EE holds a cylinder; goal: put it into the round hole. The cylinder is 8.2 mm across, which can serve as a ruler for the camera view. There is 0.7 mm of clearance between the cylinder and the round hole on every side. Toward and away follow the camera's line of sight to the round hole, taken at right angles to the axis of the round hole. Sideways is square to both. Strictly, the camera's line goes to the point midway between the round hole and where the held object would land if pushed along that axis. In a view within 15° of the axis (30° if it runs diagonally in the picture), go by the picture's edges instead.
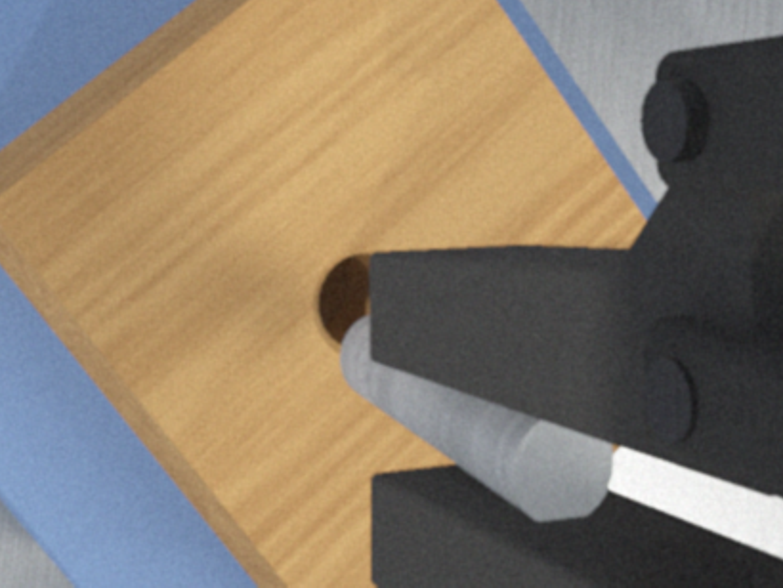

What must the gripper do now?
Swing the cylinder's tail end 5.1 deg up in the image, pivoting on its tip. Move the cylinder 0.0044 m up in the image and 0.0012 m farther from the camera. Then slide it straight in.
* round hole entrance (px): (365, 302)
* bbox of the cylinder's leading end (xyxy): [340, 311, 422, 399]
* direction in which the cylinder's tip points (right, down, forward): [-0.38, -0.02, 0.92]
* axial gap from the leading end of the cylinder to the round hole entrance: 0.0097 m
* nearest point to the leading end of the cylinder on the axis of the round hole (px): (406, 313)
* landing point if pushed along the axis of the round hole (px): (342, 342)
